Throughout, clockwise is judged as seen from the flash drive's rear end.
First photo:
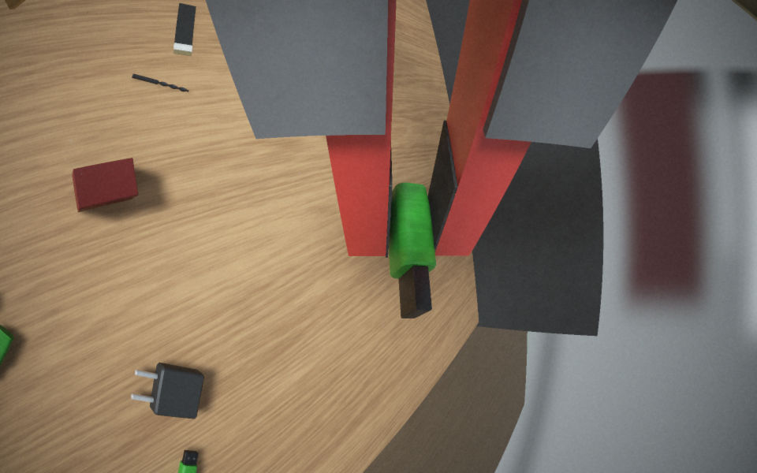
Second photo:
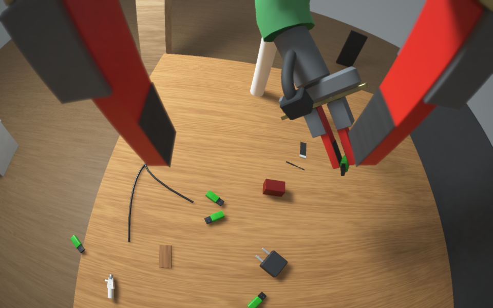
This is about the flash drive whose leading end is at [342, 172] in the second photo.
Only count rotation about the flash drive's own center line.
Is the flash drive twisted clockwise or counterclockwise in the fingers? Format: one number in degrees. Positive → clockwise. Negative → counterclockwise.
-16
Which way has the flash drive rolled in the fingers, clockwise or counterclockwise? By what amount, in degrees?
16° counterclockwise
